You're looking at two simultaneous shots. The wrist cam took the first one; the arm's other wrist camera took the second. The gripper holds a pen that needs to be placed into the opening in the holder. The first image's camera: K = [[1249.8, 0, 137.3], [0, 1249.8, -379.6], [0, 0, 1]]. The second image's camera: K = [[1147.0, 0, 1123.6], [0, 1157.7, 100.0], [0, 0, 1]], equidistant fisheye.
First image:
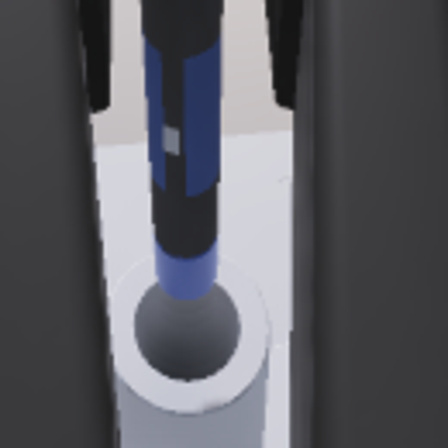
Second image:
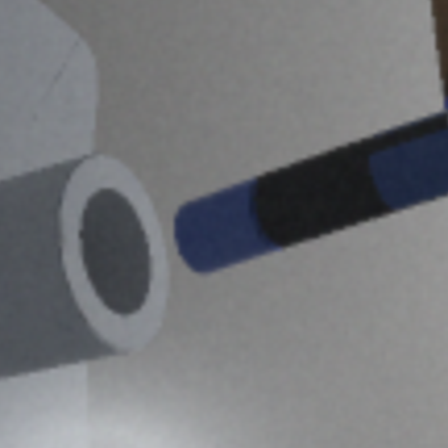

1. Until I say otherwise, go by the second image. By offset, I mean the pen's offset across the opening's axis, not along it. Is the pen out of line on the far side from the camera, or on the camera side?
On the far side from the camera, 1.5 mm.
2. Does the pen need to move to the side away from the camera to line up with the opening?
No
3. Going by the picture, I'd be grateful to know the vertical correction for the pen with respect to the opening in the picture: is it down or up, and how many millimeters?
Up, 0.8 mm
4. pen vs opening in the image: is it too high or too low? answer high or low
low
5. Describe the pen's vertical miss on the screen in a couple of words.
Too far down
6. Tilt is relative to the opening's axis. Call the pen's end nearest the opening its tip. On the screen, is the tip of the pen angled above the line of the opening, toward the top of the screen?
No
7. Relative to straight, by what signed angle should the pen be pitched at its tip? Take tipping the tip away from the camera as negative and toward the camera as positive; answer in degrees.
+6.0°
